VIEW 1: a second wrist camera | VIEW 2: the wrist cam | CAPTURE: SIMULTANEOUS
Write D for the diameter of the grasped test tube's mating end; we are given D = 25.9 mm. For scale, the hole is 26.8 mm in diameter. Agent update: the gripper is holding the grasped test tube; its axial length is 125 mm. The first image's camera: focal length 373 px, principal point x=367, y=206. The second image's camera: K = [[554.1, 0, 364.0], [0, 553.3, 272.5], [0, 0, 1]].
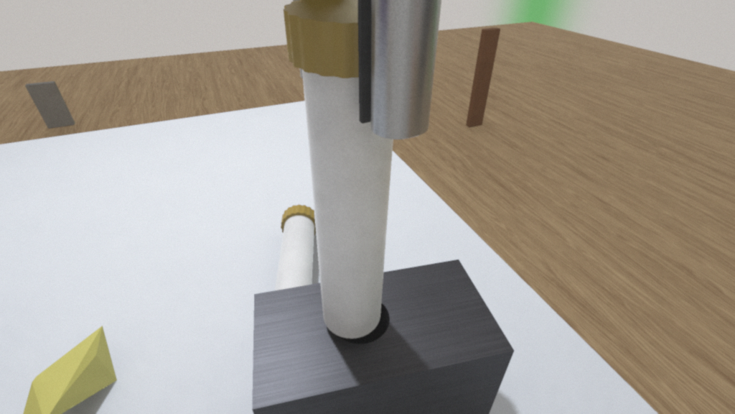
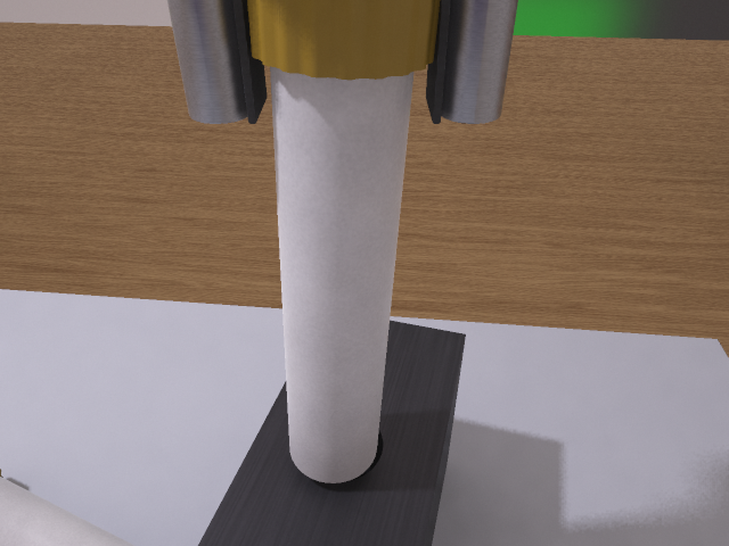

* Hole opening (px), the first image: x=360, y=318
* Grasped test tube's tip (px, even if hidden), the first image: x=351, y=314
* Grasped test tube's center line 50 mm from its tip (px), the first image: x=351, y=232
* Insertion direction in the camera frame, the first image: [0.00, 0.81, 0.59]
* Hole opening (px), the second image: x=339, y=443
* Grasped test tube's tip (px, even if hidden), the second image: x=333, y=446
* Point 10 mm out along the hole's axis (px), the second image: x=338, y=422
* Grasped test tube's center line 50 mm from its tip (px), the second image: x=336, y=319
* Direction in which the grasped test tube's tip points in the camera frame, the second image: [-0.05, 0.81, 0.59]
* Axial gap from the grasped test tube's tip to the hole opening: 3.4 mm
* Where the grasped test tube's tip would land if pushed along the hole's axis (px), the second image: x=333, y=453
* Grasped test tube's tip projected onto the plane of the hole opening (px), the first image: x=352, y=318
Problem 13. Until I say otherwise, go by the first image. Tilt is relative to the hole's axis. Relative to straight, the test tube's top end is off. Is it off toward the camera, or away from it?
toward
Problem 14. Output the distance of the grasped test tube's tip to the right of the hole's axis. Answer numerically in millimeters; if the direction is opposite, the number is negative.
-3.9
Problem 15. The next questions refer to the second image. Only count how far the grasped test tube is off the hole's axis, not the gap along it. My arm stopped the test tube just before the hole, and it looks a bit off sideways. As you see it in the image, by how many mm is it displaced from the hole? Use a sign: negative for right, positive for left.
+1.9 mm
